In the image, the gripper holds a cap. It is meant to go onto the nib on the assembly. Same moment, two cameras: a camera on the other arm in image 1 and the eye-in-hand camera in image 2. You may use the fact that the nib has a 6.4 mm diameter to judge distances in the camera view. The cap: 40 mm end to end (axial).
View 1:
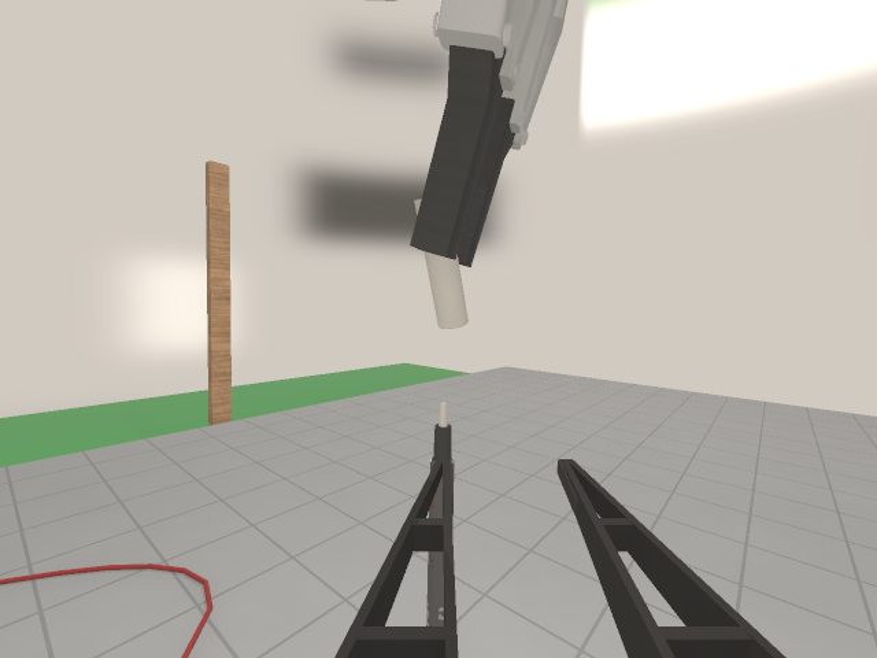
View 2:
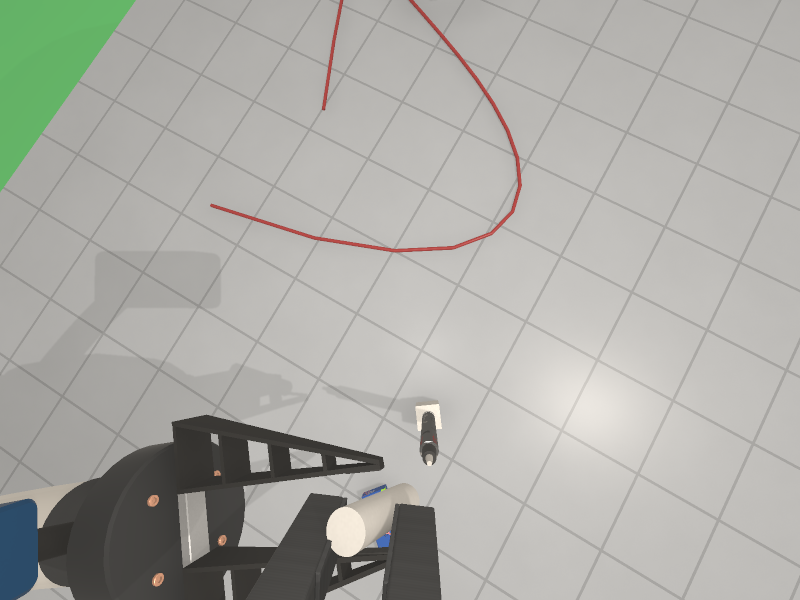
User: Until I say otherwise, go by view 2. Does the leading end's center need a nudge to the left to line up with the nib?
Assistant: No
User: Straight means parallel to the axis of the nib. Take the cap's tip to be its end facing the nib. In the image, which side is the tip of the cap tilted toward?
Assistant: Right
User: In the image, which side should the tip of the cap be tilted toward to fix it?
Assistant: Left
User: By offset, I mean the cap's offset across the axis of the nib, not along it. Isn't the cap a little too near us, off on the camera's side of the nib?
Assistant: No
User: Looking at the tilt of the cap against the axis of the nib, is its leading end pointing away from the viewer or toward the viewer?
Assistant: Away
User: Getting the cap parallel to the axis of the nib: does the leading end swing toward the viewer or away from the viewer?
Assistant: Toward
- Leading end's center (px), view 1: (453, 324)
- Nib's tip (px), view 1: (443, 403)
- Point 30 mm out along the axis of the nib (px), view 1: (445, 317)
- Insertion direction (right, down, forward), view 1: [-0.02, 1.00, 0.06]
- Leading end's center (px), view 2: (404, 500)
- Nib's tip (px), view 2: (429, 463)
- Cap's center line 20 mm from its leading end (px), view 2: (380, 513)
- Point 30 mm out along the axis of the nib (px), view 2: (430, 489)
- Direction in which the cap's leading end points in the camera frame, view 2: [0.35, 0.29, 0.89]
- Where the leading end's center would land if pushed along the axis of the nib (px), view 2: (409, 473)
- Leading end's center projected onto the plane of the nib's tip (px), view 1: (451, 409)
